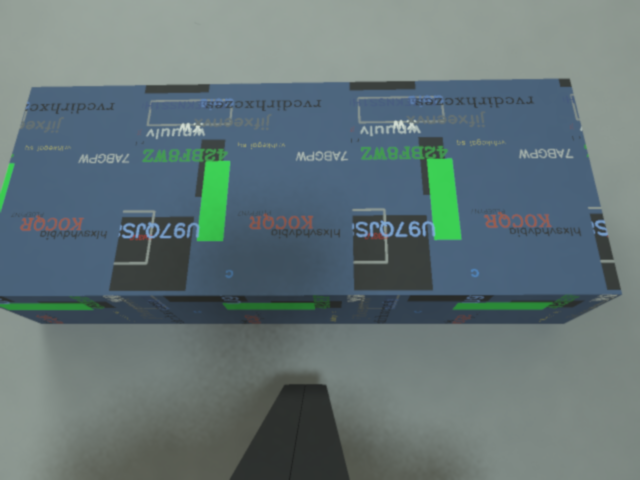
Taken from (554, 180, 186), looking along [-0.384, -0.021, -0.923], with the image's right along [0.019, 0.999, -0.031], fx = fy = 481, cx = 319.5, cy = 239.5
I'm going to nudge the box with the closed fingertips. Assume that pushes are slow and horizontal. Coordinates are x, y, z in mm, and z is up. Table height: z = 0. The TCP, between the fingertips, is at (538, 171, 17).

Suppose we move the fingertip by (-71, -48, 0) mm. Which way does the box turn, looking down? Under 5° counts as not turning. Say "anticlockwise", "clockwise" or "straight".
clockwise
